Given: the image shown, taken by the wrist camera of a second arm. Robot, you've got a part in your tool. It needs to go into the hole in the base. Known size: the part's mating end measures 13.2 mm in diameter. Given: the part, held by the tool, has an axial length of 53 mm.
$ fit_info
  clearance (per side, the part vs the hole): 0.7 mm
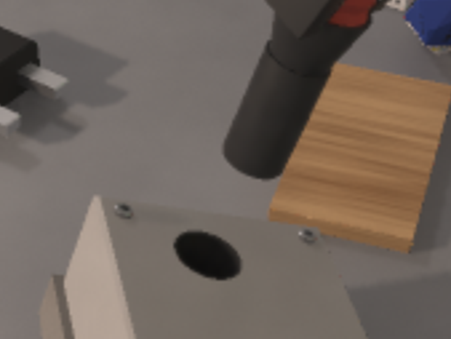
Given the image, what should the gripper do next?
It's lined up and straight, so push it straight in.
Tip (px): (252, 159)
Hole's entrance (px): (208, 254)
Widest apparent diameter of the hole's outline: 68 px
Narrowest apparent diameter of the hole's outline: 40 px
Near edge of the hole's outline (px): (199, 273)
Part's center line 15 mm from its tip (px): (281, 96)
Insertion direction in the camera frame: [-0.34, 0.68, 0.66]
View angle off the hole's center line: 55°
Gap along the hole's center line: 25.4 mm
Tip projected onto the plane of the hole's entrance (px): (208, 254)
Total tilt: 0°
